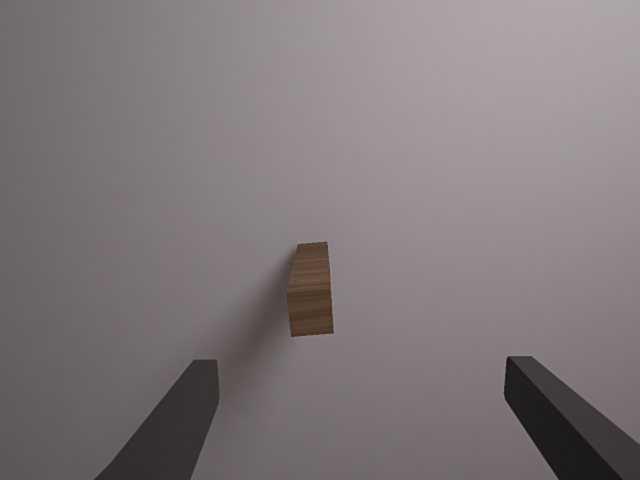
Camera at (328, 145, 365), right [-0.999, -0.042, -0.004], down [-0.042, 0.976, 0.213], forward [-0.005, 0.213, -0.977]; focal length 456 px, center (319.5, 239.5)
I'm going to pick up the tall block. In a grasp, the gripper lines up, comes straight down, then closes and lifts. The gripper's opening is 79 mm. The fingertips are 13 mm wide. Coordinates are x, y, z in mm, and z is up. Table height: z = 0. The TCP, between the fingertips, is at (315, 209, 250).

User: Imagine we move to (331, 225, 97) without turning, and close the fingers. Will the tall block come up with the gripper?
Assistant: Yes

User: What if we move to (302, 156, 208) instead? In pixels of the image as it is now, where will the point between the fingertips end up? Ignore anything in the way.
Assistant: (398, 176)

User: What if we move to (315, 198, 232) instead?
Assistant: (358, 316)

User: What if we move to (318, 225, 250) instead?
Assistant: (346, 431)

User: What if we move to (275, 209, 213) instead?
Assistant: (463, 329)
